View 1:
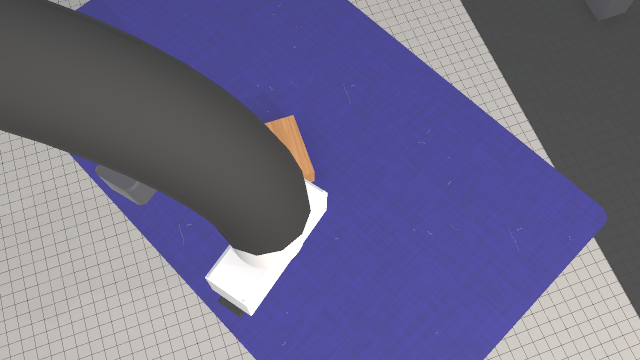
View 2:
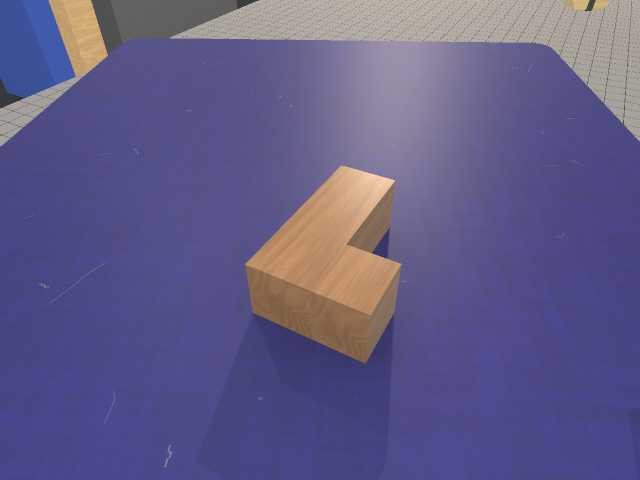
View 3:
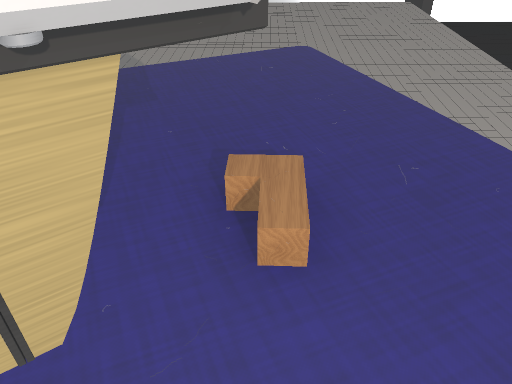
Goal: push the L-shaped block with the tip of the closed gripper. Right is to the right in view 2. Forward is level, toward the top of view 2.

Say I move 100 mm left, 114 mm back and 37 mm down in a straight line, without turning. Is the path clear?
Yes.
